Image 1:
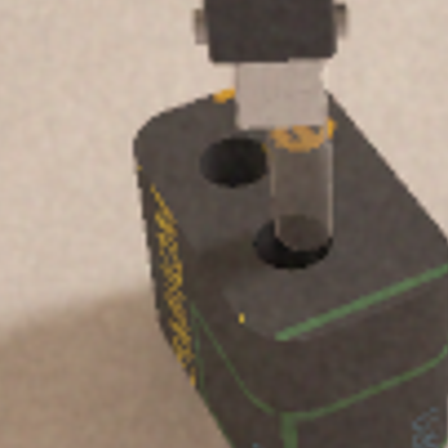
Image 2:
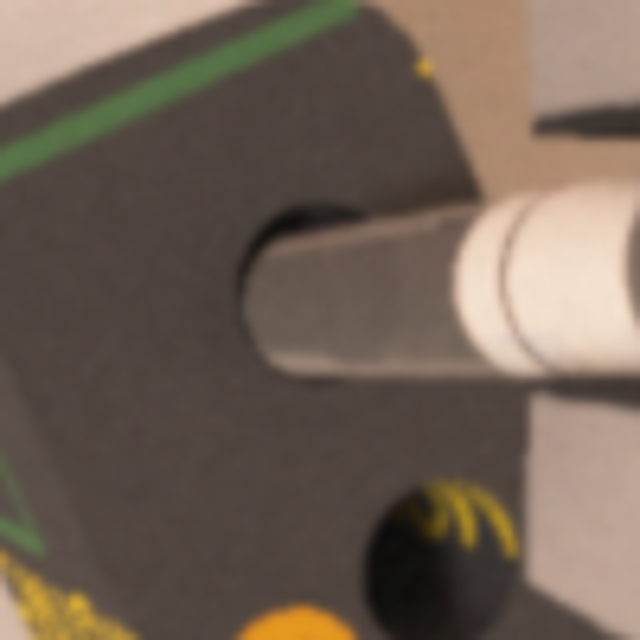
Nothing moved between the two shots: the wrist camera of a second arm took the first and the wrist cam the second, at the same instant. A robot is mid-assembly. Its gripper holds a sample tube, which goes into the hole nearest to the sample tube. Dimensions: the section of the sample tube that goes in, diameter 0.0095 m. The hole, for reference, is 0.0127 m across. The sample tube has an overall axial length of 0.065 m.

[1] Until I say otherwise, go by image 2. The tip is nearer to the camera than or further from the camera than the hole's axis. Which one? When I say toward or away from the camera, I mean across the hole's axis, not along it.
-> Nearer
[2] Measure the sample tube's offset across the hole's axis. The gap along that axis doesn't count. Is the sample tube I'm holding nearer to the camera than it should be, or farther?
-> It's nearer than it should be.
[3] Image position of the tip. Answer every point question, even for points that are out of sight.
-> (303, 305)
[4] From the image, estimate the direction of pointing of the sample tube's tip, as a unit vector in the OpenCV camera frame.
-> [-0.30, 0.06, 0.95]
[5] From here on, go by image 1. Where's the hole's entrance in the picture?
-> (292, 241)
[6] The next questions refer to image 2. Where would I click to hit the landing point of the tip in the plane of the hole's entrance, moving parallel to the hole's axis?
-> (295, 305)
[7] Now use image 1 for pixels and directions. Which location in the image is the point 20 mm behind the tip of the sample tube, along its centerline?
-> (298, 141)
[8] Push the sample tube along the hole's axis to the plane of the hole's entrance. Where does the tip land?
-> (304, 237)
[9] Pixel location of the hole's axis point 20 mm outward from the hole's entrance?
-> (286, 148)
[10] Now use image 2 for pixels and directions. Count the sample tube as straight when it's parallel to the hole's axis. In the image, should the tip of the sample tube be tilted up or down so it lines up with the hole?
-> up
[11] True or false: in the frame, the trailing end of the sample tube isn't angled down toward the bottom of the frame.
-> True
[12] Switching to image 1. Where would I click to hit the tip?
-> (304, 231)
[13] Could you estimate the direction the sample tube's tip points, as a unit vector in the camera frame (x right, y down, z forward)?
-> [0.03, 0.73, 0.69]
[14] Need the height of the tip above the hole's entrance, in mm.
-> 1.3 mm
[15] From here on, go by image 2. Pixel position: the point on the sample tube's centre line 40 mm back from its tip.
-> (620, 277)
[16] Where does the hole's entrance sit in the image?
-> (321, 292)
